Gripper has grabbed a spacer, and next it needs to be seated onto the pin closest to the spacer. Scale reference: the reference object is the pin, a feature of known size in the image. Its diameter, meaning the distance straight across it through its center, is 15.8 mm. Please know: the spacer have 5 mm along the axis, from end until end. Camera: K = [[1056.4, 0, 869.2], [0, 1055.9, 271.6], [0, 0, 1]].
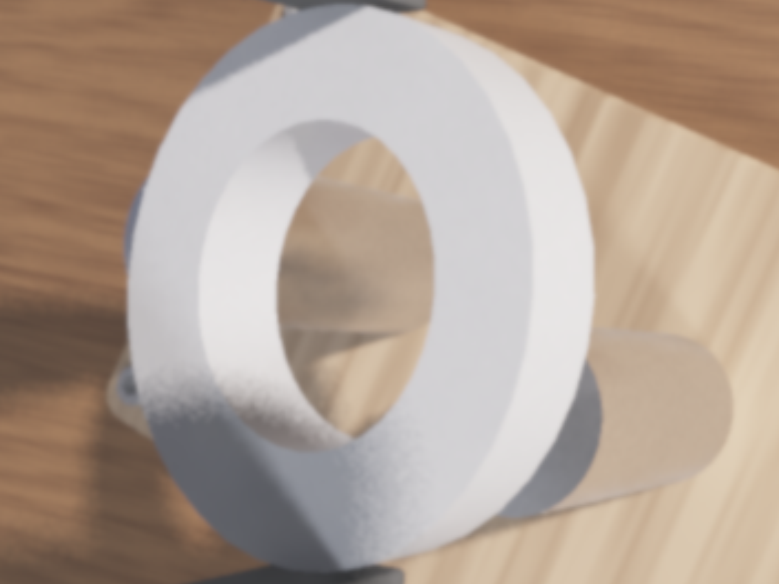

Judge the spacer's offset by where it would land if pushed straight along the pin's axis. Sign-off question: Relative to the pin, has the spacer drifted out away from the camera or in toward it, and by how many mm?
In toward the camera, 1.1 mm
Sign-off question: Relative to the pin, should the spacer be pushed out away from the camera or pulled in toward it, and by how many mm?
Out away from the camera, 1.1 mm
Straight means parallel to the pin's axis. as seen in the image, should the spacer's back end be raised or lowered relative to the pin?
it should be raised.
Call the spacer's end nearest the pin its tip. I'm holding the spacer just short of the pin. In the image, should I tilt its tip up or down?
Down
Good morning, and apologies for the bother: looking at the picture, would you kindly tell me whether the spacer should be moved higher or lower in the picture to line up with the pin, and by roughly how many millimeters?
Lower, by 9.2 mm
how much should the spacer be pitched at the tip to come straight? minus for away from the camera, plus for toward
-8.6°
